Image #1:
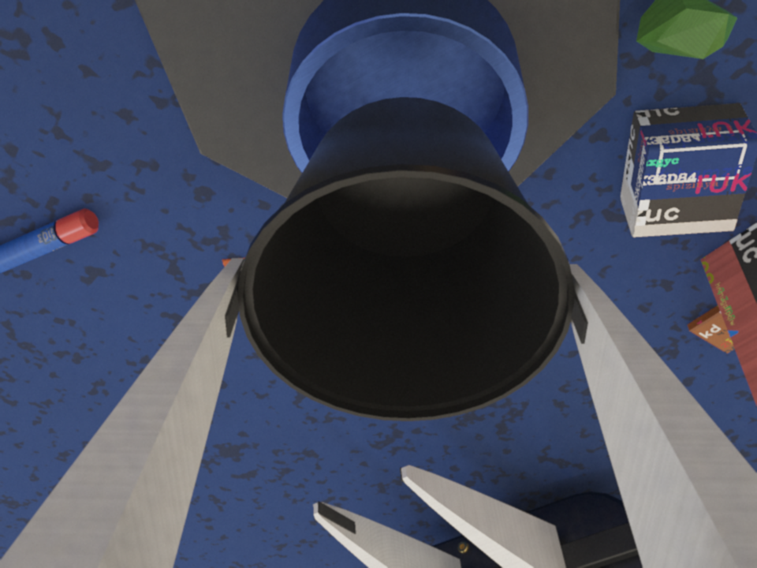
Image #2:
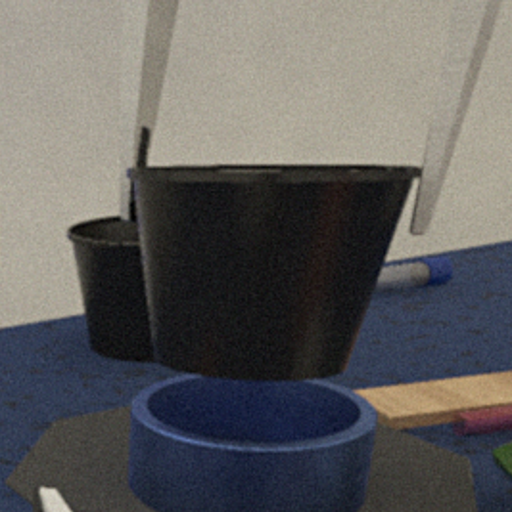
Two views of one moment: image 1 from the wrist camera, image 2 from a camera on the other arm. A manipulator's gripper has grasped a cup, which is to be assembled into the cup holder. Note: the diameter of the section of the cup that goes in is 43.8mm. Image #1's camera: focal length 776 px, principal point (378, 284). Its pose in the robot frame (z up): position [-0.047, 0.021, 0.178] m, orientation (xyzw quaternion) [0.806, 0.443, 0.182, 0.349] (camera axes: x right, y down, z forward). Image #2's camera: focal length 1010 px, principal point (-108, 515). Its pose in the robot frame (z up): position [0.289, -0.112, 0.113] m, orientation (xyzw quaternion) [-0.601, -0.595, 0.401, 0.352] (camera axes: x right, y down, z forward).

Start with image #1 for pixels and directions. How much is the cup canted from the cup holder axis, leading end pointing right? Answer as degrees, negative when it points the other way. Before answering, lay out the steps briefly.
Leading end at (404, 183)
30 mm back along its center line: (404, 265)
If it were straight, that would be at (405, 276)
The difference has a component of 0.9 px left
At about 4.91 px/mm, that's 0.9 / 4.91 = 0.2 mm
Its tail end leans asin(0.2 / 30) = 0° that way
=> 0

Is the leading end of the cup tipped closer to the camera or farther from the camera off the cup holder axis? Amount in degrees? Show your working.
If it were straight, the cup would be seen about 39° from end-on
It's seen about 33° from end-on
Its tail end leans 39 - 33 = 6° closer to the camera, so its leading end points farther from the camera
=> 6° farther

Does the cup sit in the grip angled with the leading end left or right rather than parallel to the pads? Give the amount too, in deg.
1° right

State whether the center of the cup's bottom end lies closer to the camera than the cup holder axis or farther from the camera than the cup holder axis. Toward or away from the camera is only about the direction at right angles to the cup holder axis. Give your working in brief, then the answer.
Image #1: leading end at (404, 183), cup holder at (405, 129)
Image #2: leading end at (248, 361), cup holder at (250, 405)
Let g be the gap along the axis, d the offset away from image #1's camera, and s the offset to the right in image #1
s ≈ -0.2 mm
In image #1 it looks 12.3 mm out along the axis: 0.58 g + 0.82 d = 12.3
In image #2 it looks 10.6 mm out along the axis: 0.94 g - 0.32 d - 0.08 s = 10.6
Solving: g = 13.2 mm, d = 5.7 mm
=> Farther
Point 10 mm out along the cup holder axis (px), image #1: (405, 155)
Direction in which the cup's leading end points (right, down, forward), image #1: [0.03, -0.65, 0.76]
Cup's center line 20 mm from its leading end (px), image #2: (257, 277)
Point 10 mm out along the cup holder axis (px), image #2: (254, 367)
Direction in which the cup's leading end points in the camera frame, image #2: [0.01, 0.94, 0.35]
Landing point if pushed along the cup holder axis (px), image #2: (243, 412)
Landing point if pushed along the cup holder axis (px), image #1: (404, 149)
